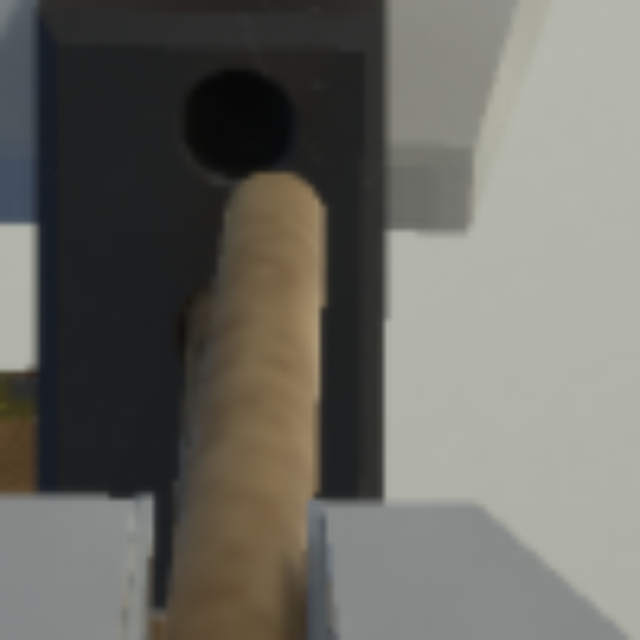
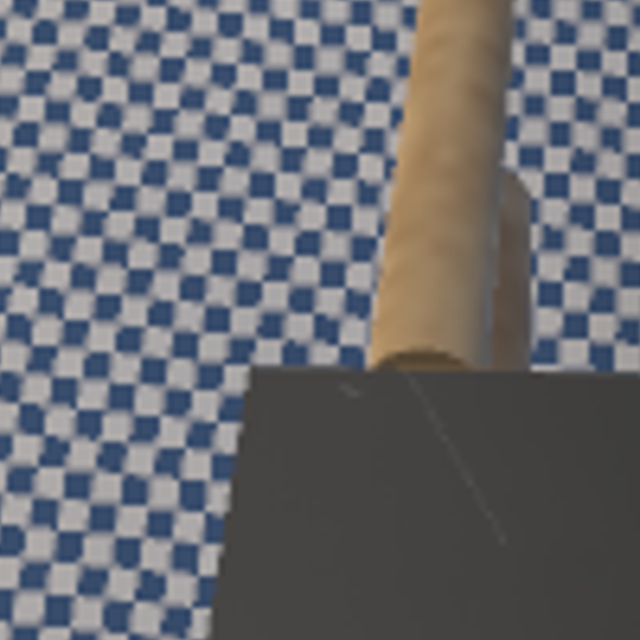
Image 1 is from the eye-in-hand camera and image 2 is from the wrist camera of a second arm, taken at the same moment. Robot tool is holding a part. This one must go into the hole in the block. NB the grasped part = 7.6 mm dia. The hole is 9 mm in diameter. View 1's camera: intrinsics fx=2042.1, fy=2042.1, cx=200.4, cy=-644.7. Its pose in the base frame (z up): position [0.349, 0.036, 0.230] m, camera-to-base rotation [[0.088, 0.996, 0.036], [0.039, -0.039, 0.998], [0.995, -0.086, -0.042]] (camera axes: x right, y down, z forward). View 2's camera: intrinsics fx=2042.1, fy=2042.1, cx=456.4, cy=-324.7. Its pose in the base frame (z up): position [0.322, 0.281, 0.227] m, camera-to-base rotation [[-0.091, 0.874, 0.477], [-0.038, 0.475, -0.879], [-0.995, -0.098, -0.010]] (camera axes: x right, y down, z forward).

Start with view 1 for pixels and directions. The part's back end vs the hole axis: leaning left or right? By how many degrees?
3° left

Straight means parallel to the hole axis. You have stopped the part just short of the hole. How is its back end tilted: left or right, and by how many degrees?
Left, 3°

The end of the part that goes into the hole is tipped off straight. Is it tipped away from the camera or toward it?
away

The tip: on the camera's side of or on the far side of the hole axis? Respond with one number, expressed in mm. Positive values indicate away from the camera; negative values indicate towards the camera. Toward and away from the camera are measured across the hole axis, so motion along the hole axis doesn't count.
3.9

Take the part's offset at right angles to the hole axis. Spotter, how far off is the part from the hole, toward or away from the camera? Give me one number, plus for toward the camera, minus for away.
-3.9 mm

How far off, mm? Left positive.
-3.0 mm

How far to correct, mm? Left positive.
3.0 mm
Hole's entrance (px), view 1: (237, 127)
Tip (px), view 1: (274, 221)
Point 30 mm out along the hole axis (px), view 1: (230, 317)
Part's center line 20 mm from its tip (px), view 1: (263, 348)
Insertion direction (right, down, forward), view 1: [0.03, -0.04, 1.00]
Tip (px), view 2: (424, 391)
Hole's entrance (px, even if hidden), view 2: (470, 449)
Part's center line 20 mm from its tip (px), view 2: (449, 163)
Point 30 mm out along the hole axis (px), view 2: (481, 107)
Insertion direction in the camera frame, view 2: [-0.03, 0.48, -0.88]
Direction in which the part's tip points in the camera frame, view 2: [-0.07, 0.50, -0.86]
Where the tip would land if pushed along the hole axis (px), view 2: (419, 495)
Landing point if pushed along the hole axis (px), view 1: (274, 176)
